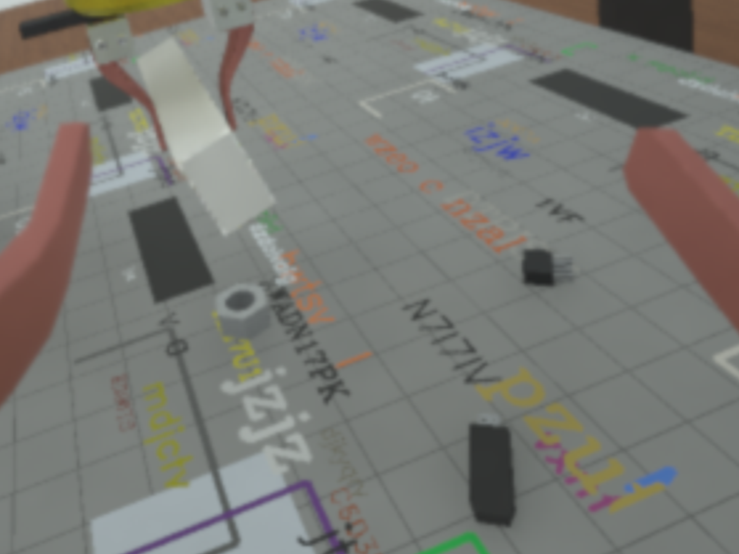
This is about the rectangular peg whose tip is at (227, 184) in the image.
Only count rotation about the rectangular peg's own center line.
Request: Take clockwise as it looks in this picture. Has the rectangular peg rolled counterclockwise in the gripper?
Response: Yes
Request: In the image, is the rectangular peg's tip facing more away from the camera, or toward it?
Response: Toward
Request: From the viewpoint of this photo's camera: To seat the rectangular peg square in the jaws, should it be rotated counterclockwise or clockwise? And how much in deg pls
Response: Clockwise, 17.7°
